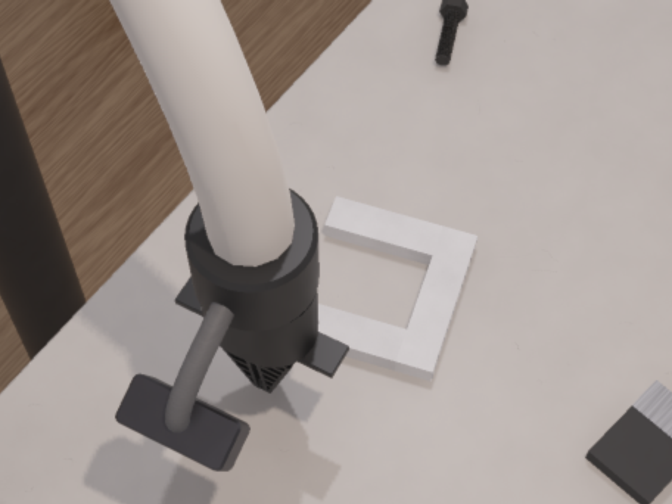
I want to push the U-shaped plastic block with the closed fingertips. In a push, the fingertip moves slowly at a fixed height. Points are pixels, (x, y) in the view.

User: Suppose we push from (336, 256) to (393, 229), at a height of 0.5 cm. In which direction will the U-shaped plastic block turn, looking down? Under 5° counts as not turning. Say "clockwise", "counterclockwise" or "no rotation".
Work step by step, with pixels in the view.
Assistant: In the view, it goes mostly right.
The center of mass is at (394, 289).
The push's line passes above the center of mass.
Pushing right, above the center of mass, turns it clockwise.
Answer: clockwise
